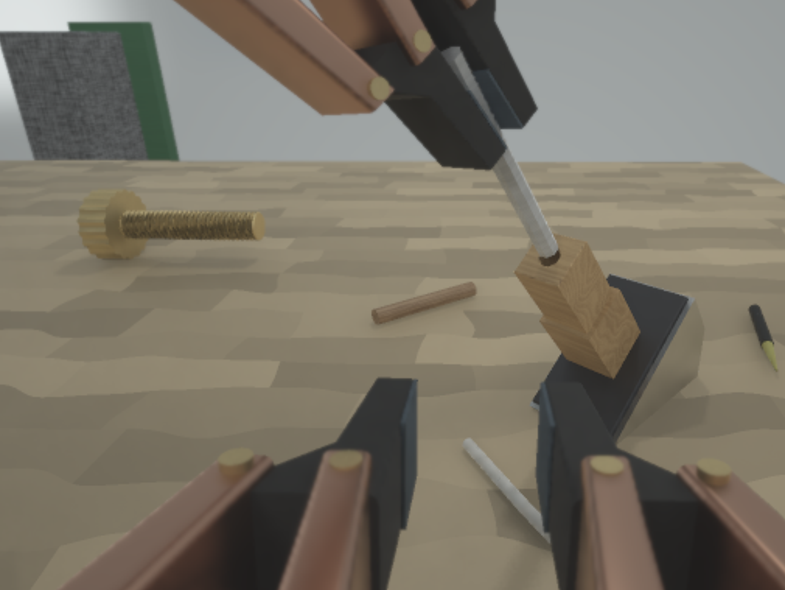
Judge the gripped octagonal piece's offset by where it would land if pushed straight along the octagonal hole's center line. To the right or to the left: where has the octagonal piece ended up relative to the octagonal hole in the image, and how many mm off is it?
To the right, 0.9 mm
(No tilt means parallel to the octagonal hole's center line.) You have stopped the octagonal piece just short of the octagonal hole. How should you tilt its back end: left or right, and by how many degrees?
Left, 2°
